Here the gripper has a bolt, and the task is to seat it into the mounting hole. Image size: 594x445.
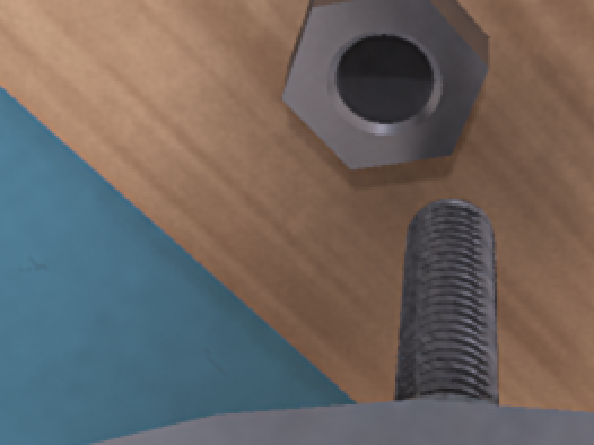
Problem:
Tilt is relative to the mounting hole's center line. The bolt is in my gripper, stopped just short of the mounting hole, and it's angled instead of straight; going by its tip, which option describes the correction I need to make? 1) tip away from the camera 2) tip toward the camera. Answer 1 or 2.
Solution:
2
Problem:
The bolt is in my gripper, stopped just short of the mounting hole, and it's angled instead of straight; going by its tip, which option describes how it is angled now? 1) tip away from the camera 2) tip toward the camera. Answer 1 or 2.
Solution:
1
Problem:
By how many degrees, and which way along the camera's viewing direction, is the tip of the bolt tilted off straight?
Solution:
4° away from the camera
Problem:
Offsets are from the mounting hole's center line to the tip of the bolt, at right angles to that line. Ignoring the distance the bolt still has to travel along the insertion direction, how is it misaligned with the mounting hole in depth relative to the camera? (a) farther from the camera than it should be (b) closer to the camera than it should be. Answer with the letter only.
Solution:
a
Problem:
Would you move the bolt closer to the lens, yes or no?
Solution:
Yes
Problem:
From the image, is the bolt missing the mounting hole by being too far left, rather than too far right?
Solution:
No
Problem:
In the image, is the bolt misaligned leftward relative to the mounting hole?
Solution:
No
